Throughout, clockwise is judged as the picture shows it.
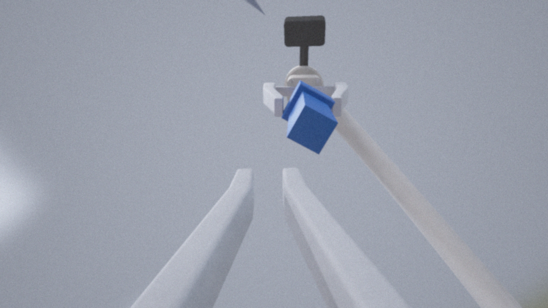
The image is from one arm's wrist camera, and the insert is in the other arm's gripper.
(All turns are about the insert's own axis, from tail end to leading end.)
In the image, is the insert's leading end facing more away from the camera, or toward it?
toward

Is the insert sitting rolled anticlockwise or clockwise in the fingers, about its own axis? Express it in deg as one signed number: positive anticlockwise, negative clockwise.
-29
